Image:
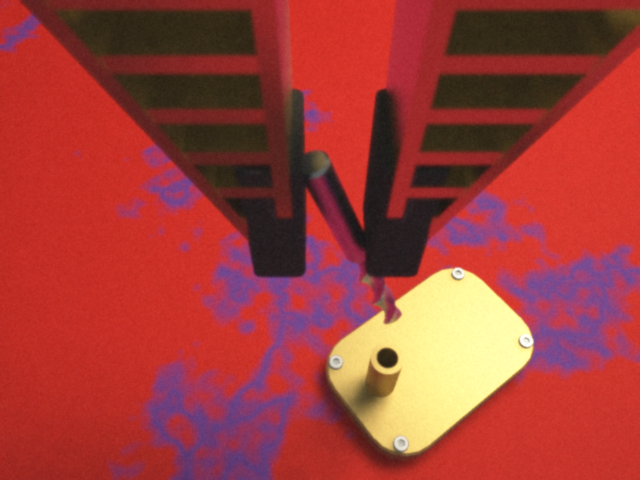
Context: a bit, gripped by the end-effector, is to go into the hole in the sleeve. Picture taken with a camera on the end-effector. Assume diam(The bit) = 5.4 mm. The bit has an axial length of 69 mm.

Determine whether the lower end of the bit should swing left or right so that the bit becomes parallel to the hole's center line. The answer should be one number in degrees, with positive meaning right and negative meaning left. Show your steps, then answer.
Lower end at (392, 318)
50 mm back along its center line: (342, 221)
If it were straight, that would be at (423, 200)
The difference has a component of 71.6 px left
At about 5.58 px/mm, that's 71.6 / 5.58 = 12.8 mm
Its upper end leans asin(12.8 / 50) = 15° that way, so its lower end points right
Answer: -15

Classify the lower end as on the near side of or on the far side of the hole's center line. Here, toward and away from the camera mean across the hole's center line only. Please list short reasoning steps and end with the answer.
Lower end at (392, 318), hole at (387, 357)
Gap along the axis ≈ 12.8 mm
Pushed straight in, it lands at (387, 338)
Its miss has a component of 18.9 px to the far side
Scale that way ≈ 3.45 px/mm
Offset = 18.9 / 3.45 = 5.5 mm
Answer: Far side

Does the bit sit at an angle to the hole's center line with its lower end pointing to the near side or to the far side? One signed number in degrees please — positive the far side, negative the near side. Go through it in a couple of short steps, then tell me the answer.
Lower end at (392, 318)
50 mm back along its center line: (342, 221)
If it were straight, that would be at (423, 200)
The difference has a component of 33.9 px to the near side
At about 4.53 px/mm, that's 33.9 / 4.53 = 7.5 mm
Its upper end leans asin(7.5 / 50) = 9° that way, so its lower end points to the far side
Answer: 9

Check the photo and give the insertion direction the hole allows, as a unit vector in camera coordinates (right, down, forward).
[0.00, 0.54, 0.84]

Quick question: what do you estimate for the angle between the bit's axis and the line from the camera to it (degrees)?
23°

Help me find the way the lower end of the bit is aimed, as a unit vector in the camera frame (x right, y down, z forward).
[0.29, 0.46, 0.84]

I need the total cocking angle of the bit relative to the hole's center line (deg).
17°
